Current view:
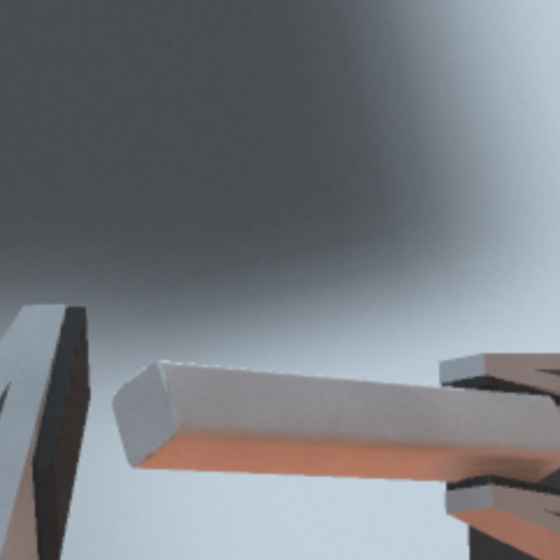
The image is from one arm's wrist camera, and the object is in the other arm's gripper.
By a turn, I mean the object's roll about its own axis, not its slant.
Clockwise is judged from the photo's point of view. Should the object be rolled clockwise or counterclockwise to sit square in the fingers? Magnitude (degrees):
clockwise, 19°
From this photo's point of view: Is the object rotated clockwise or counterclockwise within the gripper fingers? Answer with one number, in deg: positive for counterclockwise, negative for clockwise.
+19
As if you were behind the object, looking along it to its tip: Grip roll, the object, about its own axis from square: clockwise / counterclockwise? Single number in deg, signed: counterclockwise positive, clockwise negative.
-19
